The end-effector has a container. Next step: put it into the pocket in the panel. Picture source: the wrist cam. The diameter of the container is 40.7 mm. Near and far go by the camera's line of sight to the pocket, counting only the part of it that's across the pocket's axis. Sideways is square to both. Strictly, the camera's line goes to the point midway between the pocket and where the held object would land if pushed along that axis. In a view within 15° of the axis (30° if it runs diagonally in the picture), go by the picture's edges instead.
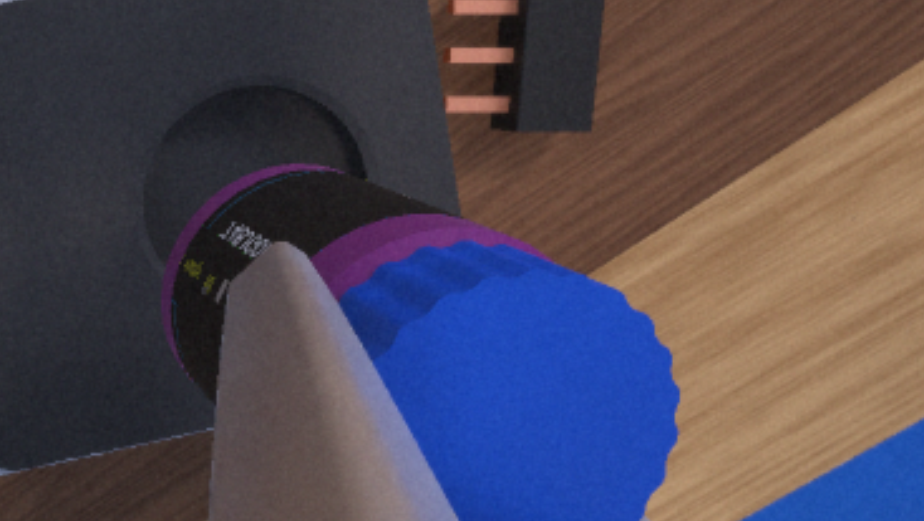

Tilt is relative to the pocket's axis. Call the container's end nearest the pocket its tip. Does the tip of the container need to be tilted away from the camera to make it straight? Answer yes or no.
yes
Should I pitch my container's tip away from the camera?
Yes.
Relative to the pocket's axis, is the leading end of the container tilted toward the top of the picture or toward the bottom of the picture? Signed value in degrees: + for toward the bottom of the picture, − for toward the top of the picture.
-1
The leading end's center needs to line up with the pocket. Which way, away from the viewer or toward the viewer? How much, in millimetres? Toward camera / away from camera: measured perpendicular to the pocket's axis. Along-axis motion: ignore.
1 mm away
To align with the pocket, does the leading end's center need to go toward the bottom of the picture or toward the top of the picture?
up
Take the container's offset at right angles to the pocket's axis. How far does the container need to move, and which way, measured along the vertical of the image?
11 mm toward the top
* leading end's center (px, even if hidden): (281, 287)
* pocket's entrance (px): (256, 199)
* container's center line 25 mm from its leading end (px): (359, 341)
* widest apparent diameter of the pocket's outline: 230 px
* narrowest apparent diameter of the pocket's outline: 218 px
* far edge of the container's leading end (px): (370, 336)
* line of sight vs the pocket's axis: 18°
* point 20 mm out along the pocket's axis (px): (290, 214)
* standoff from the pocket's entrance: 35 mm
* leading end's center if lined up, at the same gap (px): (322, 228)
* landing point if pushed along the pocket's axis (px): (223, 247)
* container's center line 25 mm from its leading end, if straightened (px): (339, 327)
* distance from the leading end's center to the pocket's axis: 11 mm
